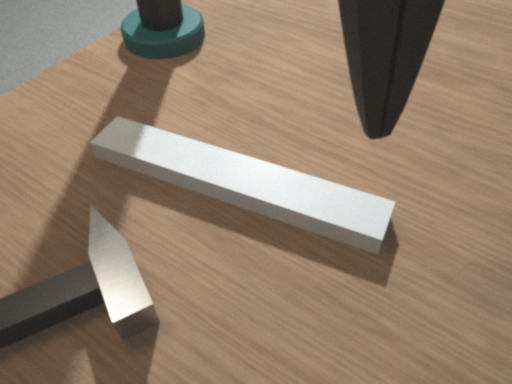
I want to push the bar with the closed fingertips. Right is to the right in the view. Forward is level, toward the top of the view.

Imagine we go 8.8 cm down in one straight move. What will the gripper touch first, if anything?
The bar
